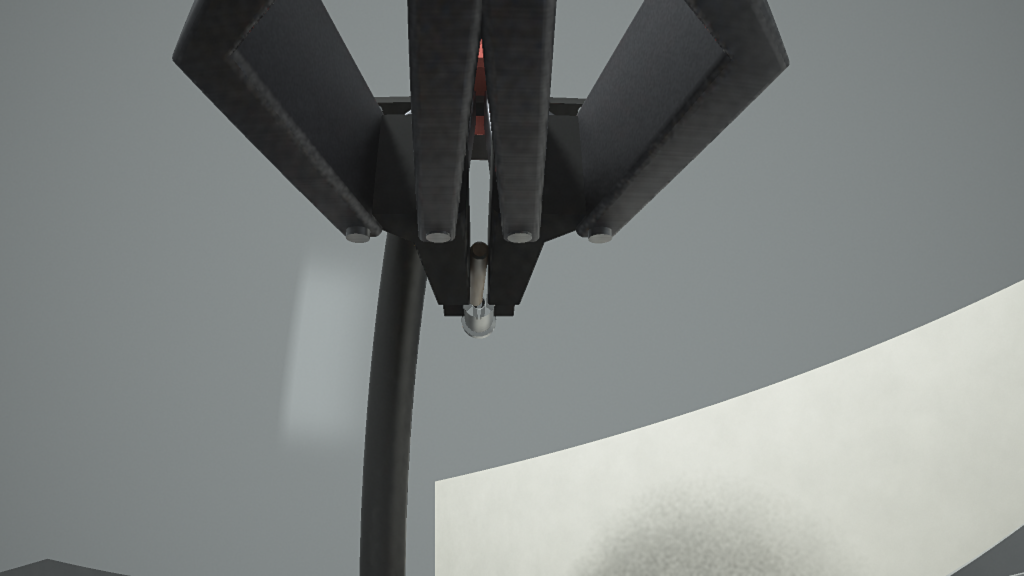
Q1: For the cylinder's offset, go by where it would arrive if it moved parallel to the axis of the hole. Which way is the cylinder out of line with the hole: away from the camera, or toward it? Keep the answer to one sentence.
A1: It is out of line toward the camera.

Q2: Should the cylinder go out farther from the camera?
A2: Yes

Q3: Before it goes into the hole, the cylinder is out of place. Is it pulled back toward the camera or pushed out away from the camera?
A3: Pulled back

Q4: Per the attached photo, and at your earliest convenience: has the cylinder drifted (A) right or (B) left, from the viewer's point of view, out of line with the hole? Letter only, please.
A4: B

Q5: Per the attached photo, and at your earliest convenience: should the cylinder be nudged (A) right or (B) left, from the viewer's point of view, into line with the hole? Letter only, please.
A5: A

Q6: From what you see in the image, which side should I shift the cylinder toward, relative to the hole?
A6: The right

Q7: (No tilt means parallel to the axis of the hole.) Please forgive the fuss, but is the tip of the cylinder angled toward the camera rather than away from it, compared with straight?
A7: No
